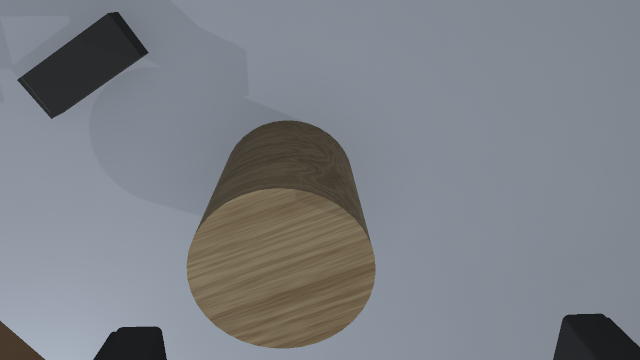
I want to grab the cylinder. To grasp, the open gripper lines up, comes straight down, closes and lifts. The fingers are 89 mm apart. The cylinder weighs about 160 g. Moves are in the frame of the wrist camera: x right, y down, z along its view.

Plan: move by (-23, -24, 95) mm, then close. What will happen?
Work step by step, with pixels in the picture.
Open fingertips: (186, 221) and (391, 216)
Their height above the table: 39 mm
Way in: clear.
The fingers overlap it by 44 mm from their tips.
Width at the pads: 64 mm
Once gripped, the pads press on it head-on.
Weight: about 160 g
Center of mass: (286, 219), 1 mm horizontally from the middle of where it's gripped
The pads can hold that.
Answer: It's held firmly, and lifts cleanly.

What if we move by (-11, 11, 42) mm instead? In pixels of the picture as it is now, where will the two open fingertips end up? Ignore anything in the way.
(175, 344) and (452, 336)
